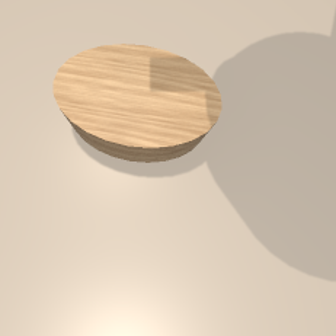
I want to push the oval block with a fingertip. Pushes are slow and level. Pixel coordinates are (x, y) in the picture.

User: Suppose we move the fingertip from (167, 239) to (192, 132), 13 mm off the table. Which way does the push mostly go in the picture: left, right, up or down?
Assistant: up

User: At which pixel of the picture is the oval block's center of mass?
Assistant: (137, 109)

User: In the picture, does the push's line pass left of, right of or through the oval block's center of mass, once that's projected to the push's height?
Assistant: Right of it

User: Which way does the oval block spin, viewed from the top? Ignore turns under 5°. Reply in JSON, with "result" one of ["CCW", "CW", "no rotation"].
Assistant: {"result": "CCW"}
